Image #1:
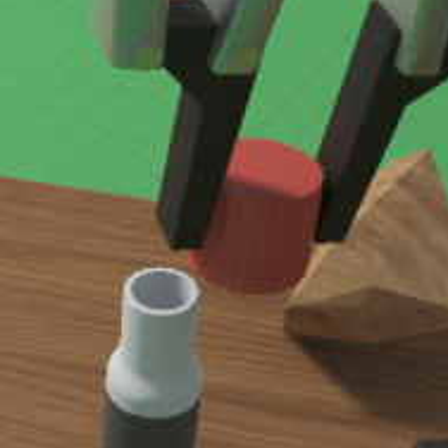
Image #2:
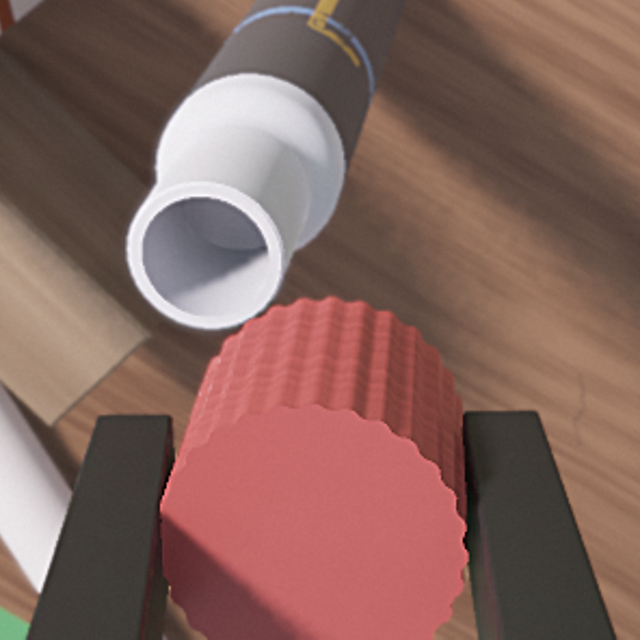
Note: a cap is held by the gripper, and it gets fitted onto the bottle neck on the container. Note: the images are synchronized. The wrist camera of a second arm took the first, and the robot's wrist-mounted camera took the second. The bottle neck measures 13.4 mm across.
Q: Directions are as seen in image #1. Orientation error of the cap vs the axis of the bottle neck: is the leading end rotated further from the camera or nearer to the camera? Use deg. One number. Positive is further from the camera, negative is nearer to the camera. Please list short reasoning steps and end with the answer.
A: If it were straight, the cap would be seen about 53° from end-on
It's seen about 58° from end-on
Its rear end leans 58 - 53 = 5° further from the camera, so its leading end points nearer to the camera
So: -5
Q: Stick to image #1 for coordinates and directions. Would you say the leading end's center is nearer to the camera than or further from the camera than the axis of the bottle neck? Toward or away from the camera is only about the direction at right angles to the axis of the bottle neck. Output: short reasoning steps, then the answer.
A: Image #1: leading end at (247, 260), bottle neck at (161, 290)
Image #2: leading end at (330, 422), bottle neck at (205, 257)
Let g be the gap along the axis, d the offset away from image #1's camera, and s the offset to the right in image #1
s ≈ 14.3 mm
In image #1 it looks 6.0 mm out along the axis: 0.78 g + 0.63 d - 0.02 s = 6.0
In image #2 it looks 6.9 mm out along the axis: 0.46 g - 0.89 d - 0.04 s = 6.9
Solving: g = 10.5 mm, d = -3.0 mm
So: nearer
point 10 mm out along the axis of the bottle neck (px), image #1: (165, 244)
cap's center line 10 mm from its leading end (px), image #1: (255, 209)
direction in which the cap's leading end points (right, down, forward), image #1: [-0.01, 0.88, 0.48]
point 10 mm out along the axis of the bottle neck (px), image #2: (177, 311)
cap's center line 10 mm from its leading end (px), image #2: (320, 487)
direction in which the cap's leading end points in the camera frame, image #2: [0.08, -0.23, 0.97]
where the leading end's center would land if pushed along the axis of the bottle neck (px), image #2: (346, 357)
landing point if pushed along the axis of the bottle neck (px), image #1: (241, 308)
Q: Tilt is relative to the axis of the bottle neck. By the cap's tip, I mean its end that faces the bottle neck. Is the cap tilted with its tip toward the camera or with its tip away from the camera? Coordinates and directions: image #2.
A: It's tilted 5° with its tip away from the camera.
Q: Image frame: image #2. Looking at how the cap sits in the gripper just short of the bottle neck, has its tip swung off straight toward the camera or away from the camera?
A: Its tip has swung 5° away from the camera.
